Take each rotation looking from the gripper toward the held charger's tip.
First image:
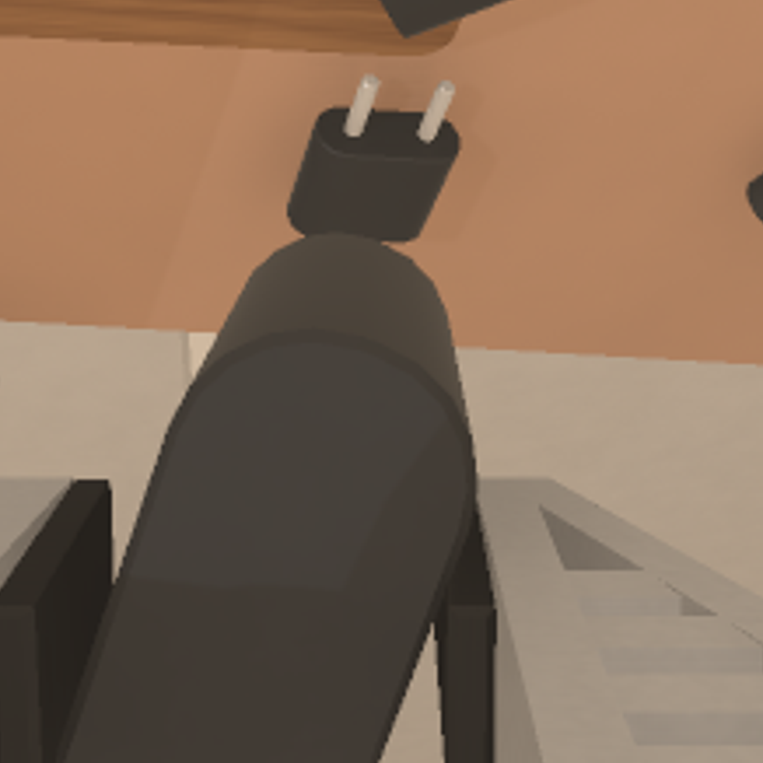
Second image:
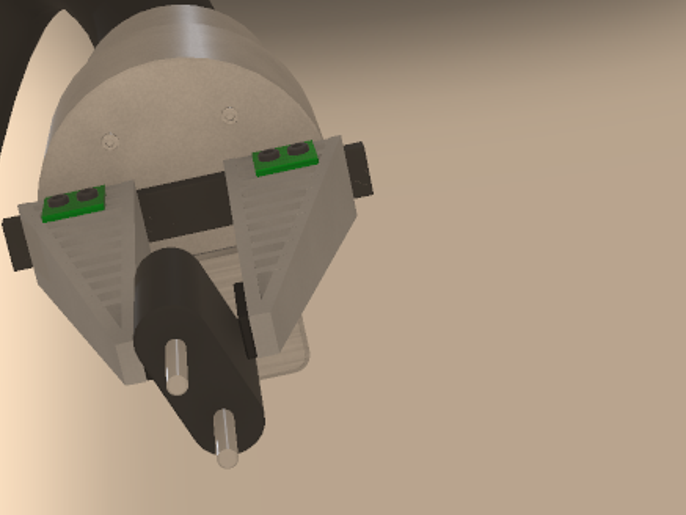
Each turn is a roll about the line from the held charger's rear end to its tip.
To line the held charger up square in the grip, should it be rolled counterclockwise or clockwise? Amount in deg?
20° counterclockwise
